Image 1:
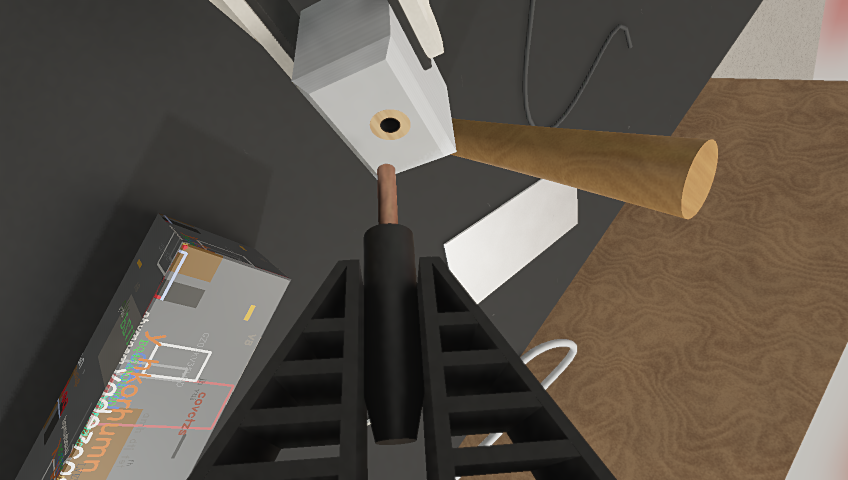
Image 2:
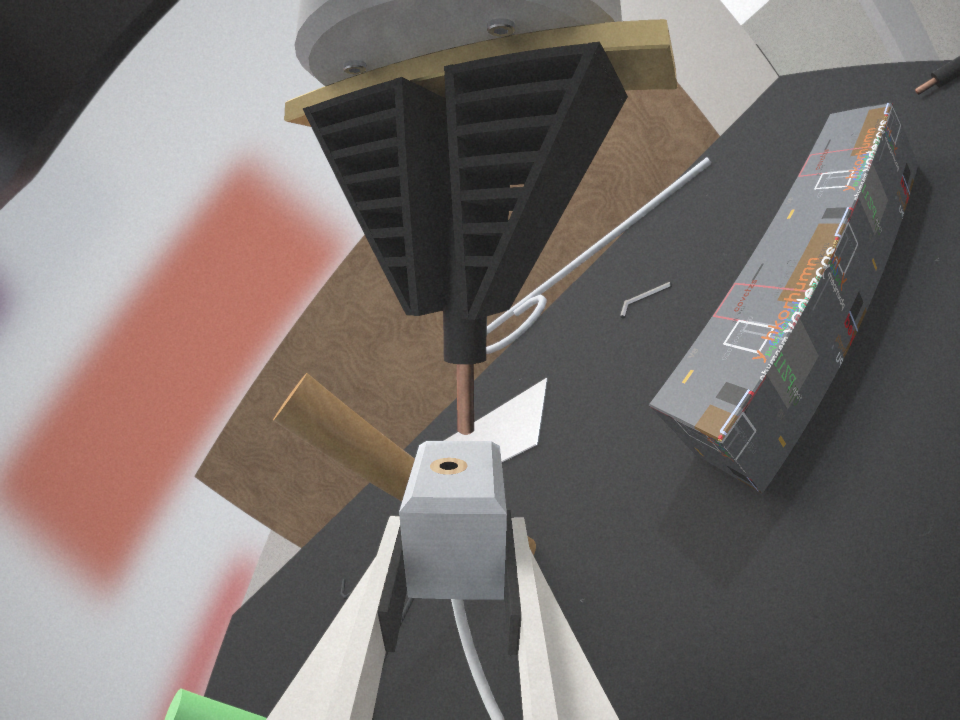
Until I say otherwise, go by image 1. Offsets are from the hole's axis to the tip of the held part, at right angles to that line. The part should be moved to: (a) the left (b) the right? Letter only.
b

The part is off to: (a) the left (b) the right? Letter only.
a

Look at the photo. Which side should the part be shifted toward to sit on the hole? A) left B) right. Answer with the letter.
B

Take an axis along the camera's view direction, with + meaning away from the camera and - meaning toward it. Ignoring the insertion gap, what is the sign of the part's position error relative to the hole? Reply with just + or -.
+

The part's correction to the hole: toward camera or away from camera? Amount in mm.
Toward camera, 6.4 mm.

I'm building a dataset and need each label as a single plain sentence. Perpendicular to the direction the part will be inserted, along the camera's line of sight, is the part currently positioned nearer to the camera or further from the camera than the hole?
It is positioned further from the camera.
